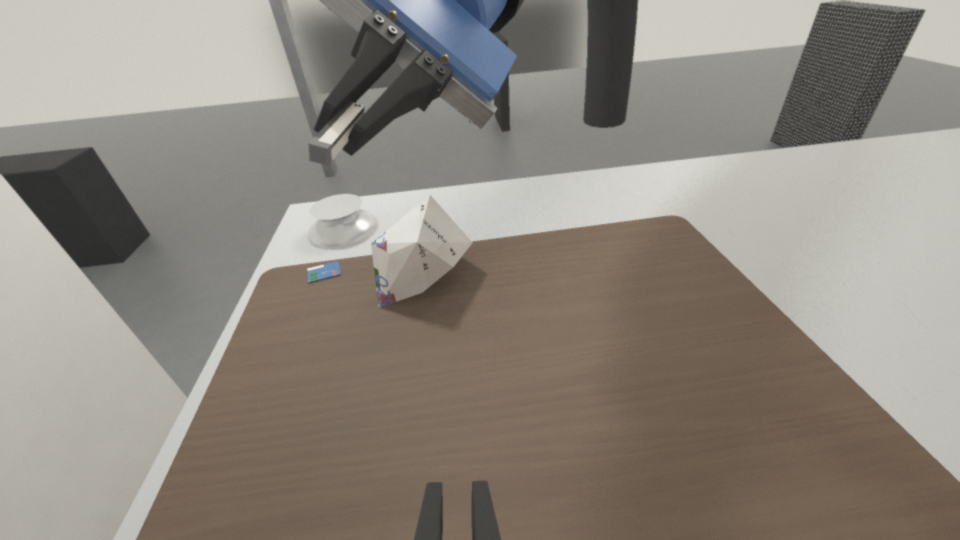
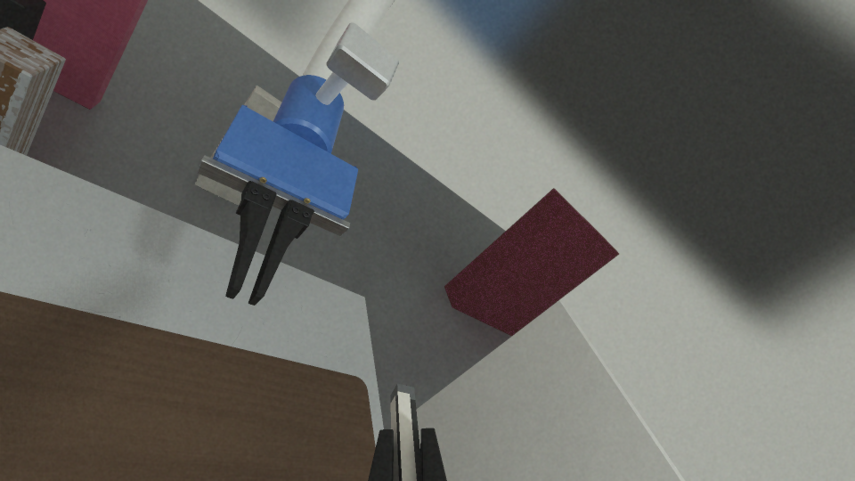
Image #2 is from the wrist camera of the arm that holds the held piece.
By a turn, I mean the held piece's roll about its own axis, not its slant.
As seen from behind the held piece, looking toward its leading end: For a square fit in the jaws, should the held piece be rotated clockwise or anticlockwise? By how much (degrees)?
23° anticlockwise
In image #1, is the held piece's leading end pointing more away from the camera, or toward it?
toward
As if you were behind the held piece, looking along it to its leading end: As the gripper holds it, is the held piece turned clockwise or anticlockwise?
clockwise
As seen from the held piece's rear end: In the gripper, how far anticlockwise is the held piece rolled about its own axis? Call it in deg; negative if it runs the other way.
-23
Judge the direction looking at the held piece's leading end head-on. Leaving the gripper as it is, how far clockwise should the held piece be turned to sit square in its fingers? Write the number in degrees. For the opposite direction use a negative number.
23
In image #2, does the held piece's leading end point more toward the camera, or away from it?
away
